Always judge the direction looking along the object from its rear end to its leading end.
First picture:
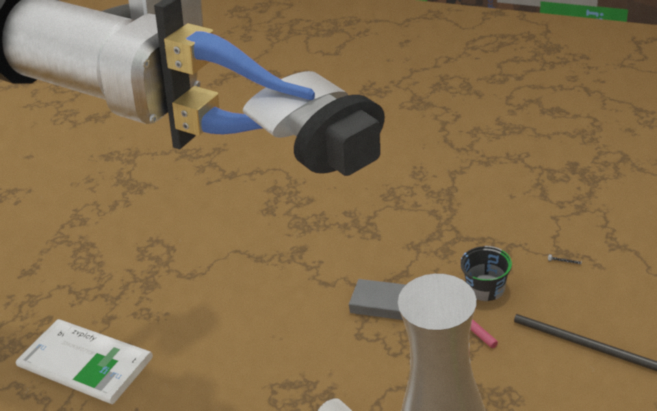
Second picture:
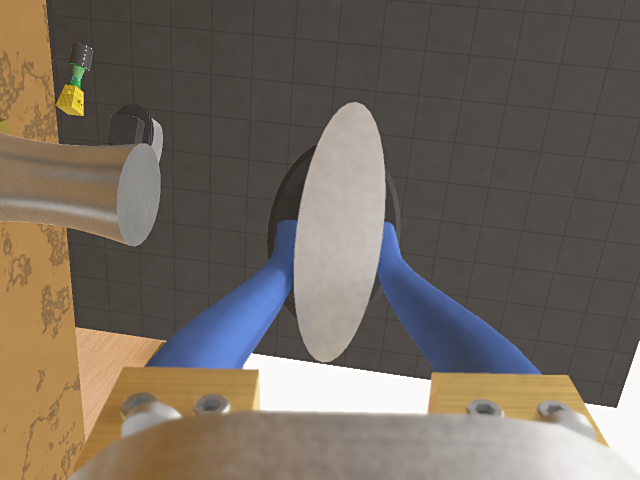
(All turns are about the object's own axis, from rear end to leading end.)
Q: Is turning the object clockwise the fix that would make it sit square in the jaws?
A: no
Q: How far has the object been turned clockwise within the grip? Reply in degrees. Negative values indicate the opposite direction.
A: 6
